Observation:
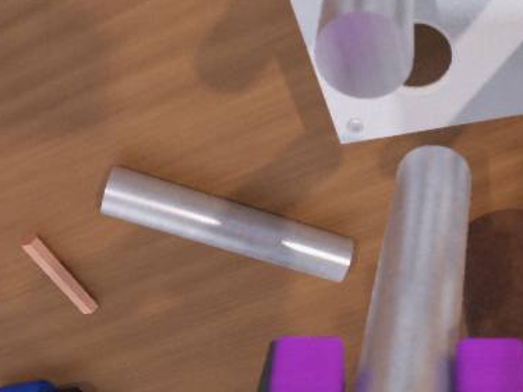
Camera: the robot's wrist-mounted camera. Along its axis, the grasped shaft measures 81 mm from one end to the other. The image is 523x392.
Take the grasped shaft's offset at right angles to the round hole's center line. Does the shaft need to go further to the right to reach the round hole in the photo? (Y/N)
N
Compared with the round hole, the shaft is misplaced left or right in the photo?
Right
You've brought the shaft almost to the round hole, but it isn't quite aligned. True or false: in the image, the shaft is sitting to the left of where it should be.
False
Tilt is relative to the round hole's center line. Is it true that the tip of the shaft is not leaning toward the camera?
Yes
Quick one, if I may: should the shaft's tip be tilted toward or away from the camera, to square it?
Toward
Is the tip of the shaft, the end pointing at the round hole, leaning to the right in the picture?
Yes
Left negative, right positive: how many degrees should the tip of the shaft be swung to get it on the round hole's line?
-5°
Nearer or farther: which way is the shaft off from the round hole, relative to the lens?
Farther
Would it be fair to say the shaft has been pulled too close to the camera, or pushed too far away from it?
pushed
